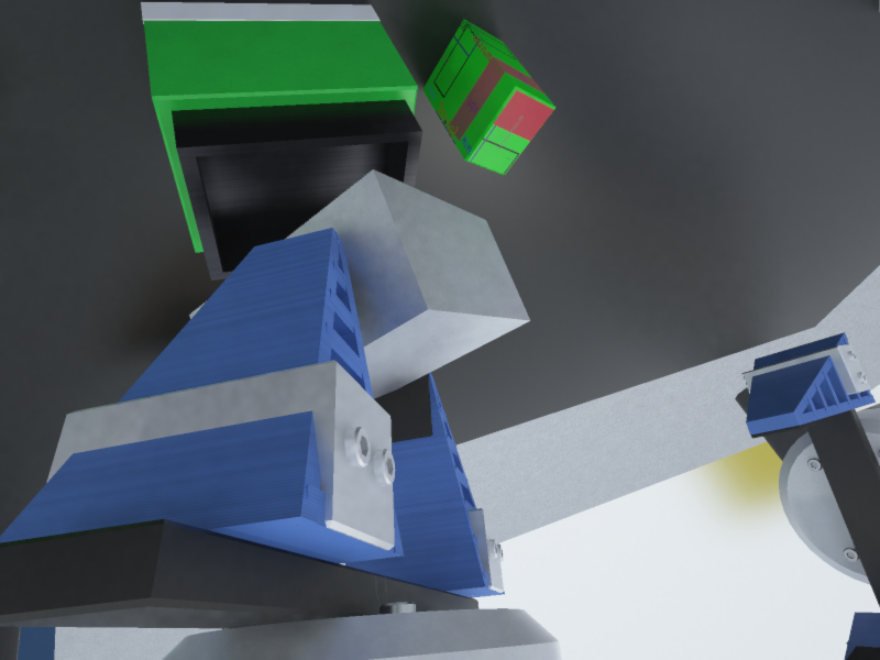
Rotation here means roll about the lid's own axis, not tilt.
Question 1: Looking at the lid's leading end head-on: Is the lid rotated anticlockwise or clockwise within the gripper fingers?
clockwise
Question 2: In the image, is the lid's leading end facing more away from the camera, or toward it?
away
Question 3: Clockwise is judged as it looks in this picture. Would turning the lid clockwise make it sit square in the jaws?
yes
